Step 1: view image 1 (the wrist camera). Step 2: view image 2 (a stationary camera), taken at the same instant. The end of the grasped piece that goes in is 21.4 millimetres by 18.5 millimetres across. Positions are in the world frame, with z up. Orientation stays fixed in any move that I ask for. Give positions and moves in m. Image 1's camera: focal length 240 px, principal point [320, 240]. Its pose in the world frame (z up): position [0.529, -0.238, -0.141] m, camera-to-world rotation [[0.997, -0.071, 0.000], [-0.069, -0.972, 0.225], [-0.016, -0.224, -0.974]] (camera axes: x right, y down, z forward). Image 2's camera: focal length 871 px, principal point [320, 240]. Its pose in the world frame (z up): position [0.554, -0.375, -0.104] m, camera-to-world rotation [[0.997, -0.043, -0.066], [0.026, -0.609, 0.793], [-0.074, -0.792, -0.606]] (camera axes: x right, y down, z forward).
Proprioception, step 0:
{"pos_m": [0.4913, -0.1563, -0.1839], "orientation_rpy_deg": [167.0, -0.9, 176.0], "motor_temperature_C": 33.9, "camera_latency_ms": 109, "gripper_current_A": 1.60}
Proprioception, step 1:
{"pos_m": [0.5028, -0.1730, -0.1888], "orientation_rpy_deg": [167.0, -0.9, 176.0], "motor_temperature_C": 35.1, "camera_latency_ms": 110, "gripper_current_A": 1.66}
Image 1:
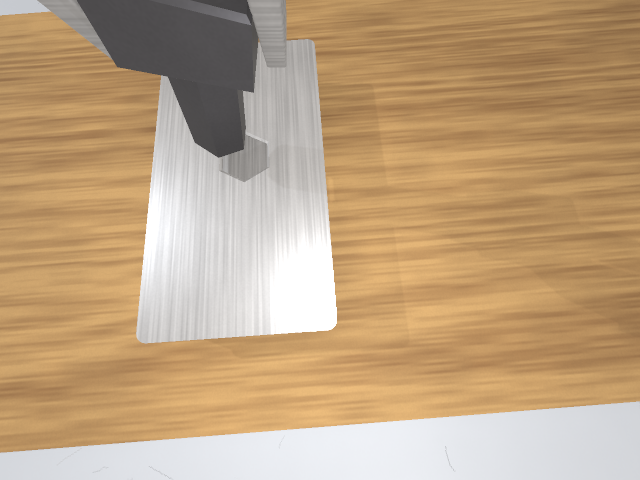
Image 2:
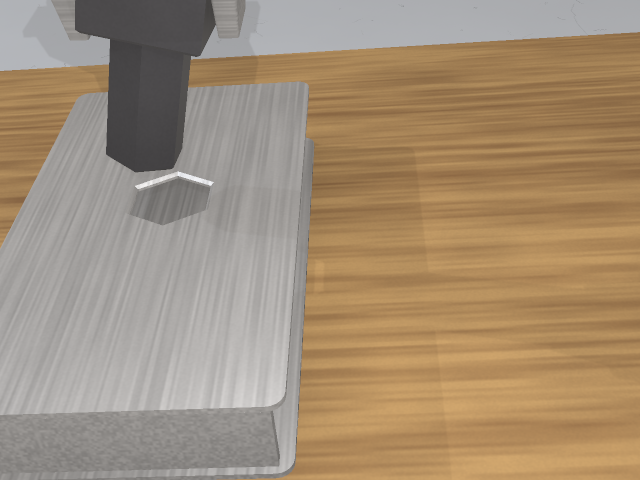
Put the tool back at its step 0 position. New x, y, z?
[0.4913, -0.1563, -0.1839]
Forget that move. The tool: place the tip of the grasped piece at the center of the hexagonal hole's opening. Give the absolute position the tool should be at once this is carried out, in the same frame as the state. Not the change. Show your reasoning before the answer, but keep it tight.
Now at [0.5028, -0.1730, -0.1888]
Move by [0.0047, -0.0002, -0.0145]
x: 0.5028 + 0.0047 = 0.5075
y: -0.1730 - 0.0002 = -0.1732
z: -0.1888 - 0.0145 = -0.2033
So: [0.5075, -0.1732, -0.2033]
